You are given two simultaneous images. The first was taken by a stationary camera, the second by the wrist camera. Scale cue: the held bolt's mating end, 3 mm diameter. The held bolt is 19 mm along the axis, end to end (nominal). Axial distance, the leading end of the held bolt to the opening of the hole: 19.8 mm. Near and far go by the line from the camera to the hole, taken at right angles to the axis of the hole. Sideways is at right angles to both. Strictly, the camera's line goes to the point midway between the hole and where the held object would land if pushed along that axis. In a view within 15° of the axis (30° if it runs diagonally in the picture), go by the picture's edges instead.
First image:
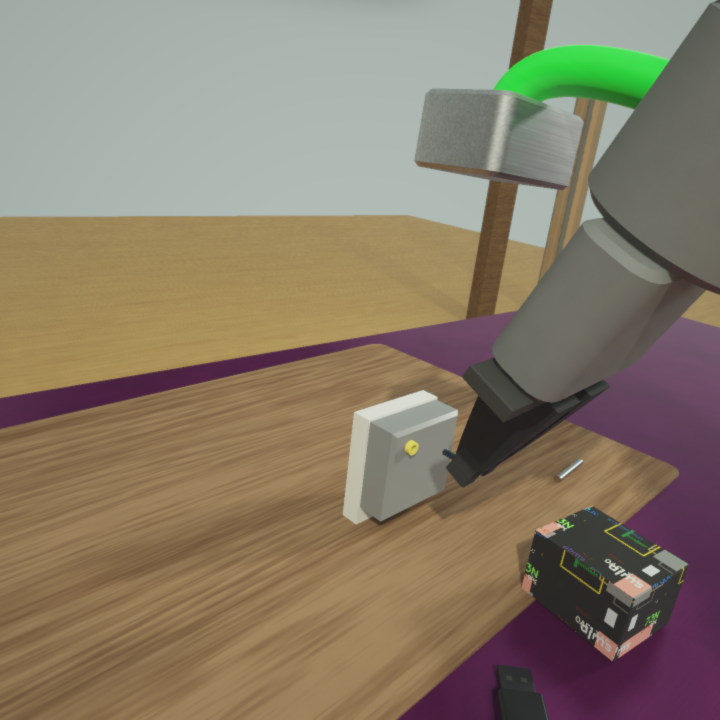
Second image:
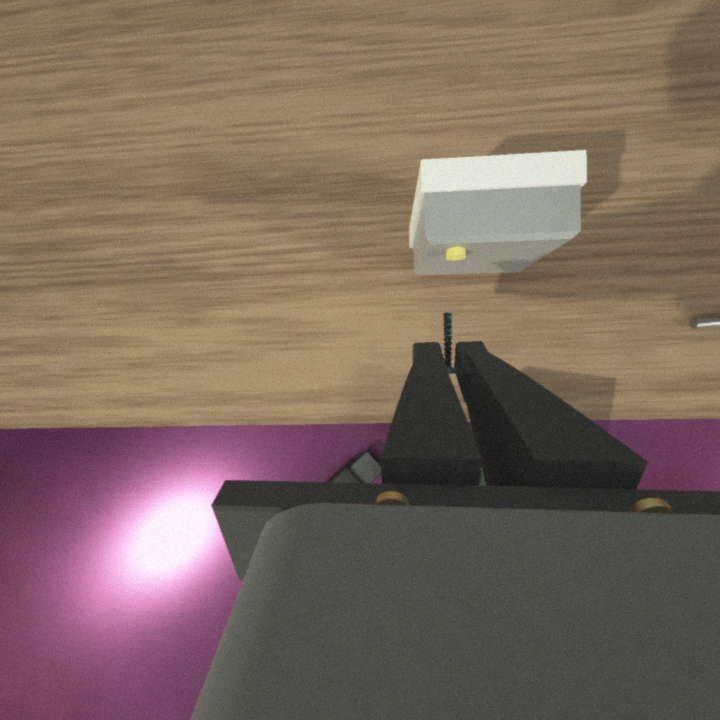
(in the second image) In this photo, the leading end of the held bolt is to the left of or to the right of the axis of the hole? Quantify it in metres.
0.003 m left
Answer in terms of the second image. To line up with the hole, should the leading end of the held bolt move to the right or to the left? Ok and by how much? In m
0.003 m right
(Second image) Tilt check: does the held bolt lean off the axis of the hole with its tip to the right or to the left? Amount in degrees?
0 degrees
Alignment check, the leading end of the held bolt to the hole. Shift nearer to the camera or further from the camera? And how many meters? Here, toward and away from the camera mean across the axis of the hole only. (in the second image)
0.010 m further
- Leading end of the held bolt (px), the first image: [444, 451]
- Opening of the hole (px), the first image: [413, 449]
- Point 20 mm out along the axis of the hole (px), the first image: [447, 468]
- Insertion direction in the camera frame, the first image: [-0.69, -0.32, 0.65]
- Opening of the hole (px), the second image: [455, 257]
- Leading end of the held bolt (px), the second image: [447, 312]
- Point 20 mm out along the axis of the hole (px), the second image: [456, 316]
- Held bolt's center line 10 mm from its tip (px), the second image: [447, 344]
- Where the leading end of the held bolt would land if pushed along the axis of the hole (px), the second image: [447, 249]
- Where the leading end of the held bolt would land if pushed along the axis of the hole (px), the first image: [409, 433]
